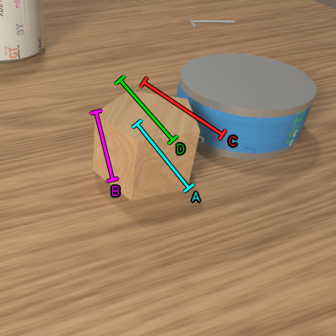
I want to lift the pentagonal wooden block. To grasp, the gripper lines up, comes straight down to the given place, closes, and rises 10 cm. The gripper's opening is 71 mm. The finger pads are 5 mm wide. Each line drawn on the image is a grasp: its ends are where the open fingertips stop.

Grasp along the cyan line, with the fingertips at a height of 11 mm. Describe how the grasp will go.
It's held firmly, and lifts cleanly.
